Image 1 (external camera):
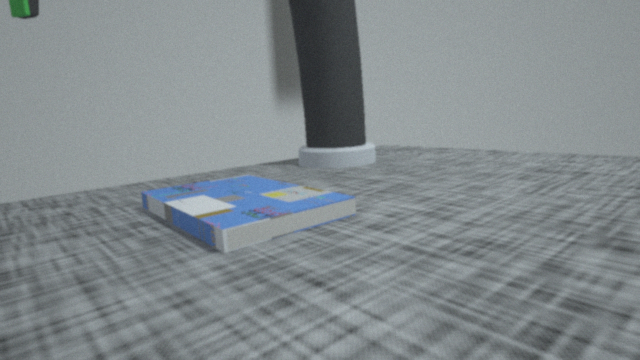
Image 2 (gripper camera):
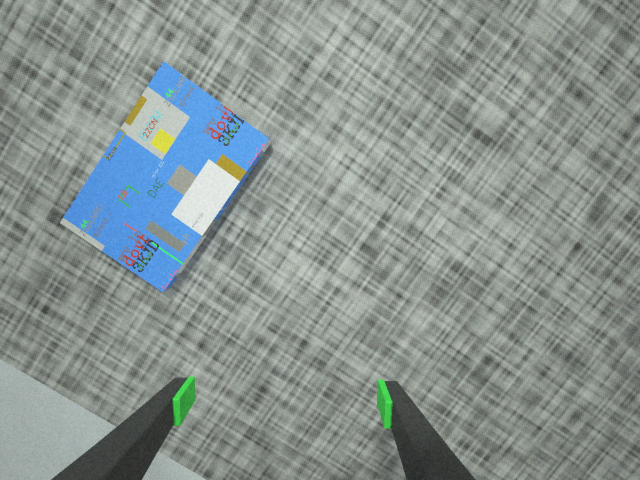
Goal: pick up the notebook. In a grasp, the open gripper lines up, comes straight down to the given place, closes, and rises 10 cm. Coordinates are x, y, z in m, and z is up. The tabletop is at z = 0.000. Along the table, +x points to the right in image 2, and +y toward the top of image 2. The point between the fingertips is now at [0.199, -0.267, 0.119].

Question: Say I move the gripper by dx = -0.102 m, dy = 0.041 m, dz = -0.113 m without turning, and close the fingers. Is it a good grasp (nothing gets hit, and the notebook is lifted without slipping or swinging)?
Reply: No

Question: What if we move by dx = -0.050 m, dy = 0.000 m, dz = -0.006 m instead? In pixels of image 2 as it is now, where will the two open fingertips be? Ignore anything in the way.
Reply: [78, 381] and [254, 384]

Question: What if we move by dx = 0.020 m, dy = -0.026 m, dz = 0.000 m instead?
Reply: [246, 448] and [423, 450]

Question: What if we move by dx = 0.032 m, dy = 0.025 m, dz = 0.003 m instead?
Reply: [274, 328] and [462, 332]
